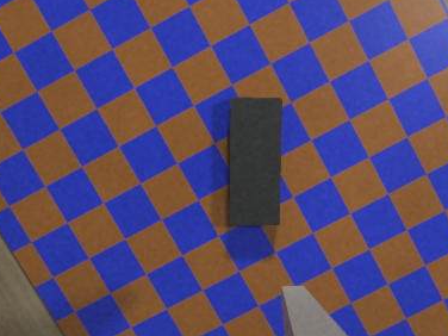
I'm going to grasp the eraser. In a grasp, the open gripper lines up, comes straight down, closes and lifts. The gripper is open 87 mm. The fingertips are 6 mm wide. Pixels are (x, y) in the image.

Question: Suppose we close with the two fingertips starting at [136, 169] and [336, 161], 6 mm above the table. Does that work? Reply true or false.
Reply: true
